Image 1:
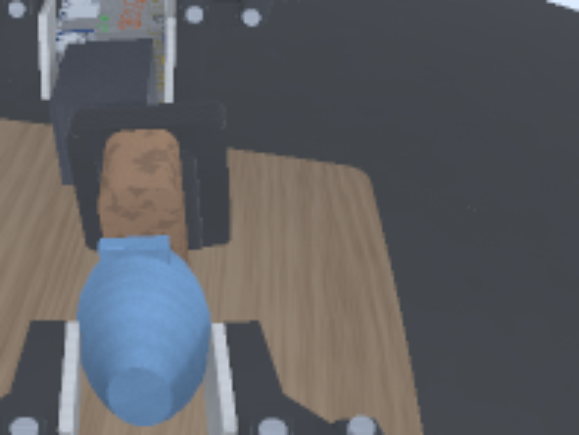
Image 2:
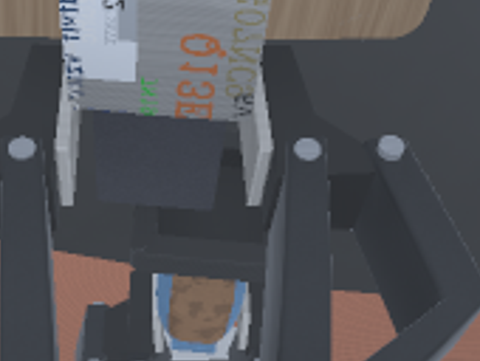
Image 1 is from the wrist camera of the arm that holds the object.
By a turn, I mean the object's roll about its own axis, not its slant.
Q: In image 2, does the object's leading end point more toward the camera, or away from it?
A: Toward
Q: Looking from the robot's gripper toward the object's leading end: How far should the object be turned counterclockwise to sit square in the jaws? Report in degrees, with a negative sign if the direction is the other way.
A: -7.2
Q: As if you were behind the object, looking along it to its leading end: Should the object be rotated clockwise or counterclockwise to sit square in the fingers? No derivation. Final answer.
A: Clockwise
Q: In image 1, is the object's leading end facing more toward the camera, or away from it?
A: Away
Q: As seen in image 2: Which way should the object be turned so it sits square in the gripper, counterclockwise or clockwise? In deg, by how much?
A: 7.2° counterclockwise
